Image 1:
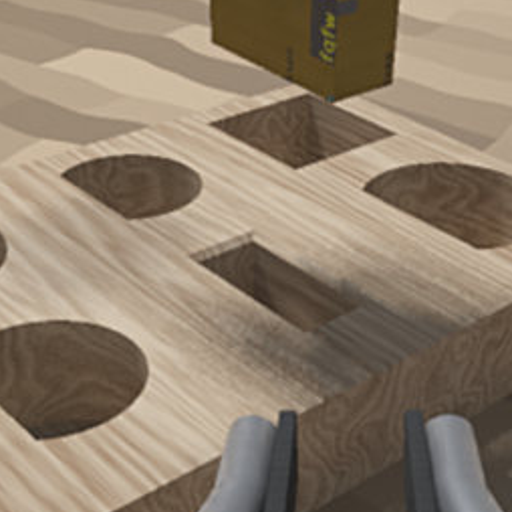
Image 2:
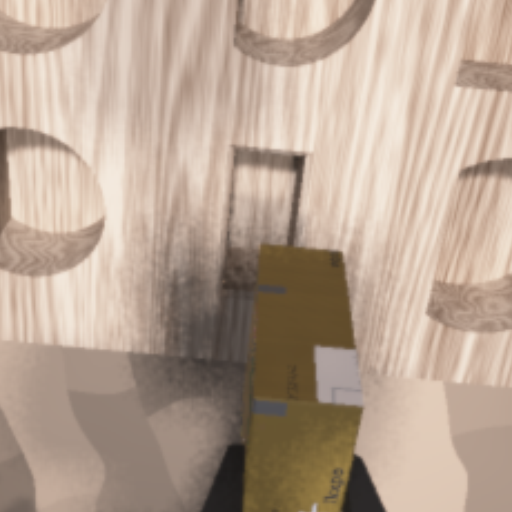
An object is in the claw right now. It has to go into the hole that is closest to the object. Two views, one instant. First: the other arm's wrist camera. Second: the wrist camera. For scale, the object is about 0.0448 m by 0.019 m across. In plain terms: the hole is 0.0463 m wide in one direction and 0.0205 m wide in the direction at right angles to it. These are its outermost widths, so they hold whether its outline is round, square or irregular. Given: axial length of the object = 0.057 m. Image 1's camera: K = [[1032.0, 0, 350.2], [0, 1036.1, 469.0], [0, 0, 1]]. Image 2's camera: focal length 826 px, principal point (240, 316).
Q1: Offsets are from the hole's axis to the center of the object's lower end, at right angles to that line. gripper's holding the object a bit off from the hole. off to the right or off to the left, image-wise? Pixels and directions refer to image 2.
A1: to the right
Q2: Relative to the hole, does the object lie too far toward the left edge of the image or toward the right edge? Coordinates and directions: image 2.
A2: It lies too far toward the right edge.
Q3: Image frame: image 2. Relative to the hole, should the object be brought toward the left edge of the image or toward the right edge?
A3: It should be brought toward the left edge.
